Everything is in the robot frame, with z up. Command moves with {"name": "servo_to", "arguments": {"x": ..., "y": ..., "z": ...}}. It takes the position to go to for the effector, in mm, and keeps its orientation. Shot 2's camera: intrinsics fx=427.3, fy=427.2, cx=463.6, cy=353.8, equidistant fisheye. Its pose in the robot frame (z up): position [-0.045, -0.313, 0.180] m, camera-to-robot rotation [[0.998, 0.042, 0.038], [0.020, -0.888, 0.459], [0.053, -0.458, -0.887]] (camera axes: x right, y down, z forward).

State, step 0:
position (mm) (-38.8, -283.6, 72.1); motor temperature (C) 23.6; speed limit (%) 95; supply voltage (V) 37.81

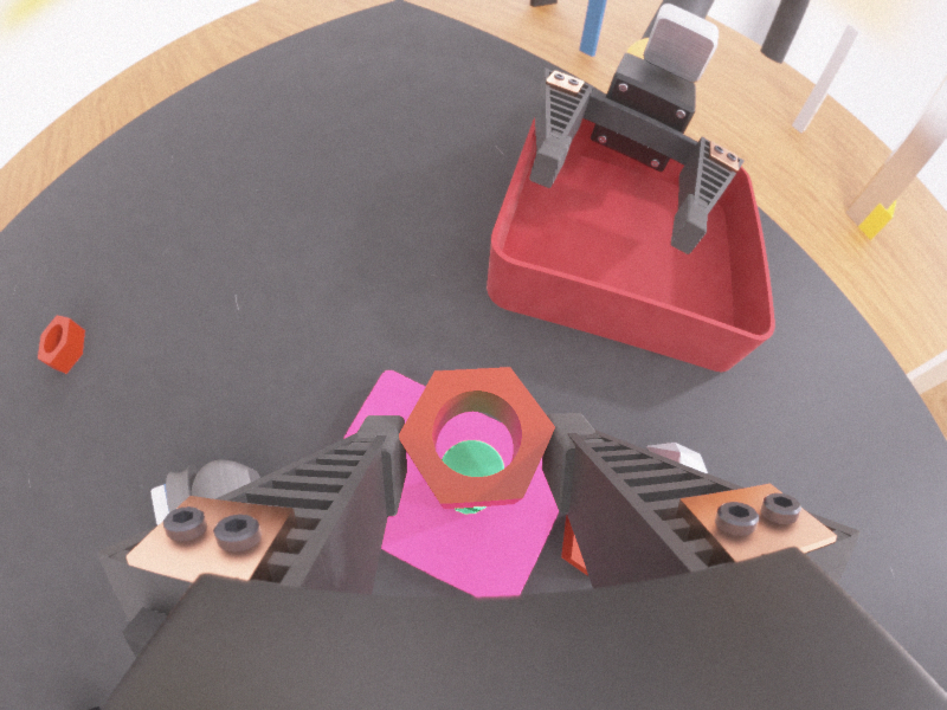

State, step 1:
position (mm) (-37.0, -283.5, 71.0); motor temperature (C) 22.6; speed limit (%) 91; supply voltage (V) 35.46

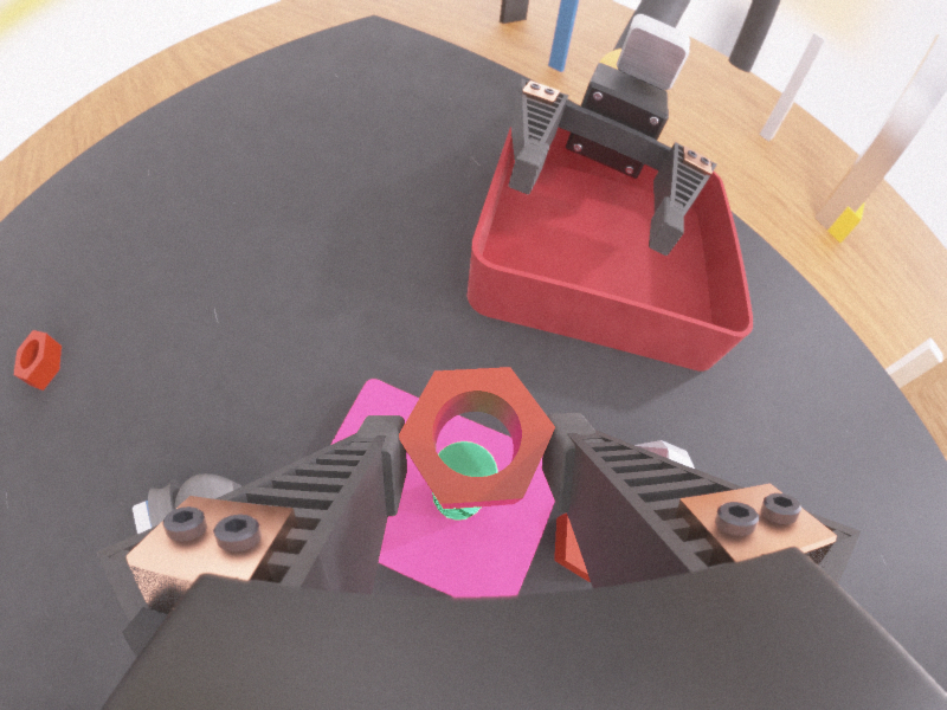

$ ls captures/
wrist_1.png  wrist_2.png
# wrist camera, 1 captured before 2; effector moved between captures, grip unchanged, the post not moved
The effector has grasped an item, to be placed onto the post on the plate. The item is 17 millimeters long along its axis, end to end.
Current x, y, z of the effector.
(-37.0, -283.5, 71.0)
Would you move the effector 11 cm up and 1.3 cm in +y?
{"name": "servo_to", "arguments": {"x": -37.0, "y": -270.5, "z": 181.0}}
